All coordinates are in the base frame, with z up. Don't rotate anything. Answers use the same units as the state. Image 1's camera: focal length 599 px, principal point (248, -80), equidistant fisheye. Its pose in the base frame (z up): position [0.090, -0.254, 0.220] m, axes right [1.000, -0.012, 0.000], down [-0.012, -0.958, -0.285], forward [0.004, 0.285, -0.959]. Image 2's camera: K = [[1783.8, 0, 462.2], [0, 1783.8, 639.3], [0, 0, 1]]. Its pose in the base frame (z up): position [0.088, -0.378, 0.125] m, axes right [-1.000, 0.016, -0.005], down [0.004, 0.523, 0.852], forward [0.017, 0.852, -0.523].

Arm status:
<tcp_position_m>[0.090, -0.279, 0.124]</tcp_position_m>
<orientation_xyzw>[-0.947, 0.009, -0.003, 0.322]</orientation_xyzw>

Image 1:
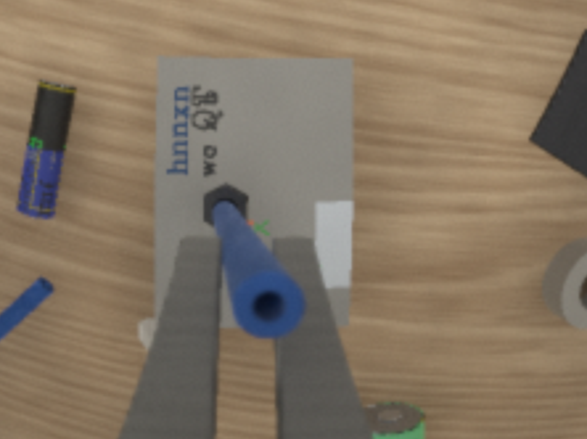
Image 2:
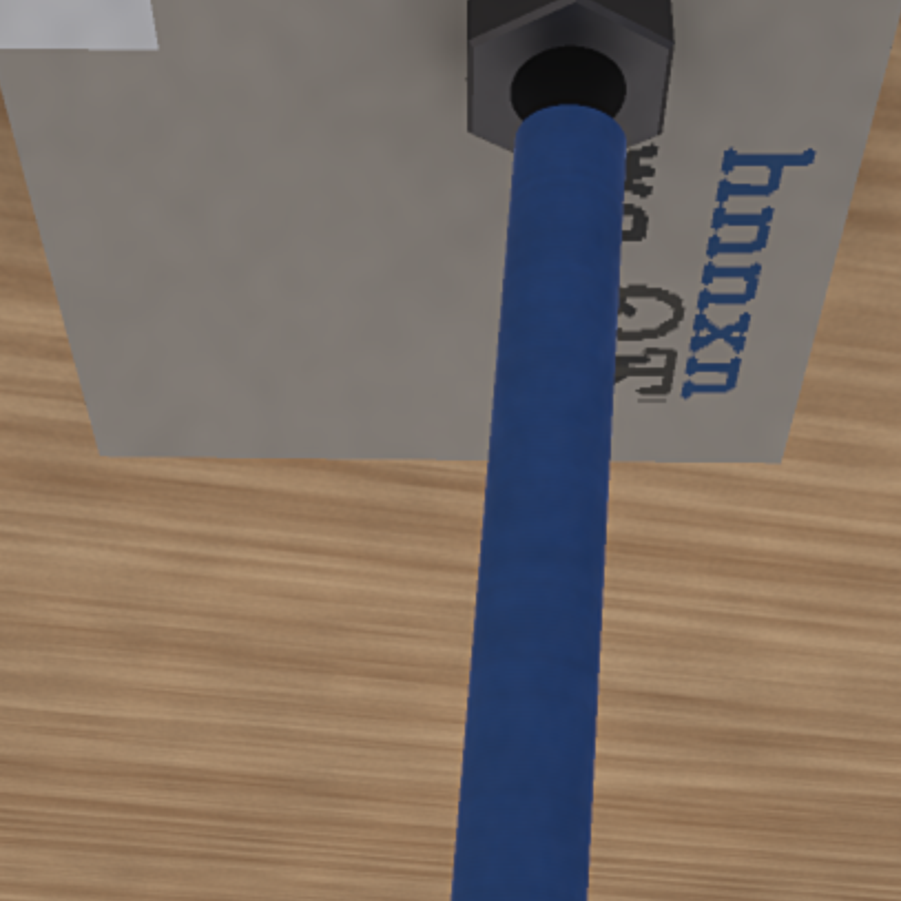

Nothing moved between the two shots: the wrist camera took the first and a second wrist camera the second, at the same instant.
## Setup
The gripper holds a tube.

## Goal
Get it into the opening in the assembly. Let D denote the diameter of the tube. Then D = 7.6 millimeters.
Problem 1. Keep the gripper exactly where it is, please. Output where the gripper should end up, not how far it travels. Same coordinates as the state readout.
[0.090, -0.279, 0.124]

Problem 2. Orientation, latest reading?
[-0.947, 0.009, -0.003, 0.322]
